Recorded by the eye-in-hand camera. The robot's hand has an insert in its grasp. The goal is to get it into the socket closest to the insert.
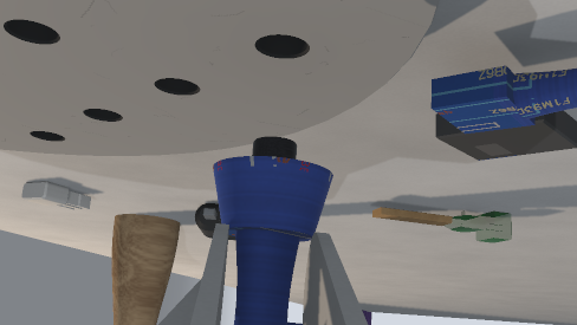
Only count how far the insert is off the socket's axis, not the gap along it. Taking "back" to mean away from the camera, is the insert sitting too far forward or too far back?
too far back

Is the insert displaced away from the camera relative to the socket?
Yes

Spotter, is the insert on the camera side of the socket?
No
